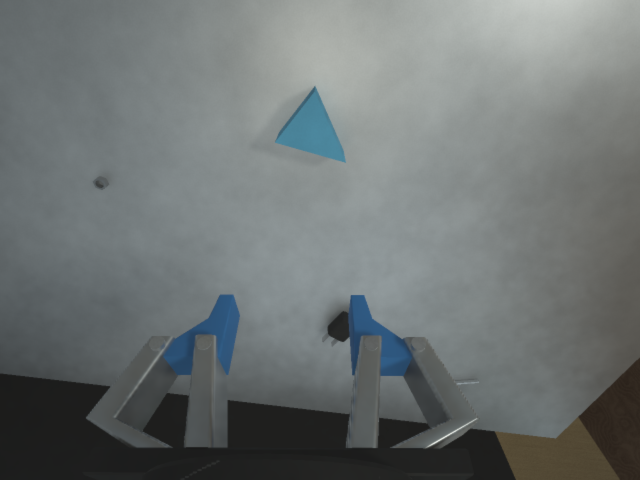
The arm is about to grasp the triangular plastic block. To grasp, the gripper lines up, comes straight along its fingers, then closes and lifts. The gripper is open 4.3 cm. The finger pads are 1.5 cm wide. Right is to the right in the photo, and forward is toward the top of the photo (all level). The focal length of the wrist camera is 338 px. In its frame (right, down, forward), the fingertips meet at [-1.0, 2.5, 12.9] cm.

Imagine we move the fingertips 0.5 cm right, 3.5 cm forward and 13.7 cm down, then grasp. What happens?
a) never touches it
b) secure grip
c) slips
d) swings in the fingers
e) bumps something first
a

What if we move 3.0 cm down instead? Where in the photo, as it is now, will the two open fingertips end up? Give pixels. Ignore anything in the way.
[250, 260] and [344, 260]

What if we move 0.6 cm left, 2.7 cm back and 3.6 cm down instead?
[246, 297] and [330, 297]
